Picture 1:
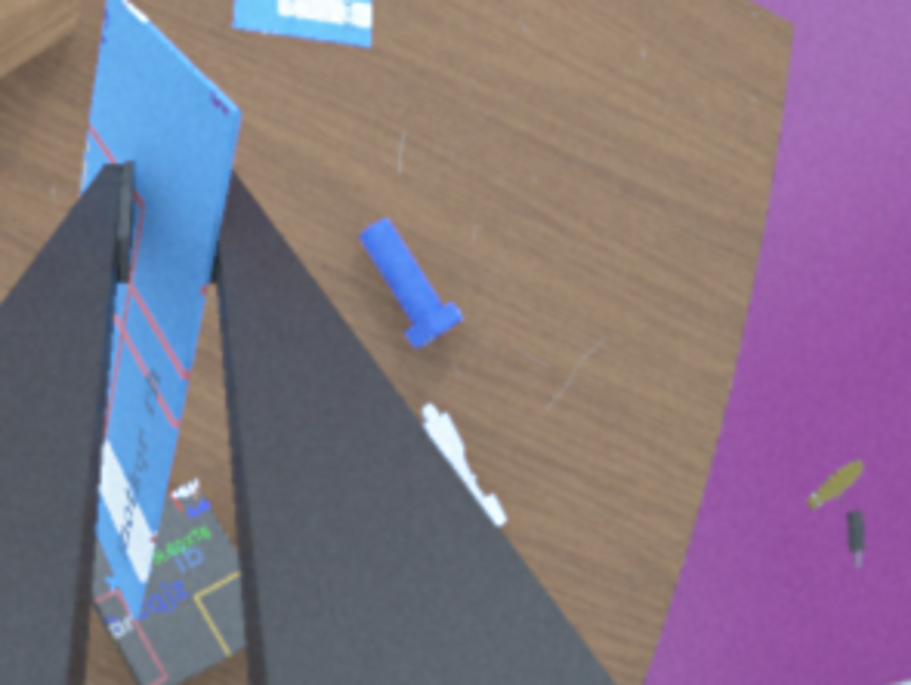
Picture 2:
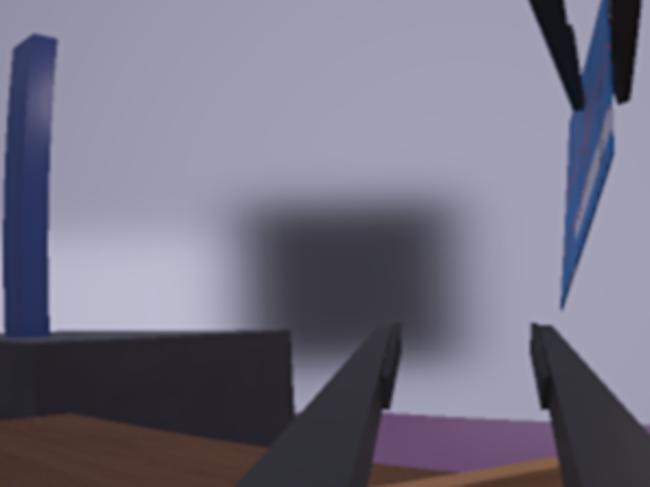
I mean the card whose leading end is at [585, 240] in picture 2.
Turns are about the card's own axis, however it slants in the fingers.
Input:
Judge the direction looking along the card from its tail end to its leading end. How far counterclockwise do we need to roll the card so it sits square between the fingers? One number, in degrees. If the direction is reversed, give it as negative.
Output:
-19
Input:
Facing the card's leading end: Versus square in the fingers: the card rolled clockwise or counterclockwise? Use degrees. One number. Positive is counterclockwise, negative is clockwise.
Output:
-19
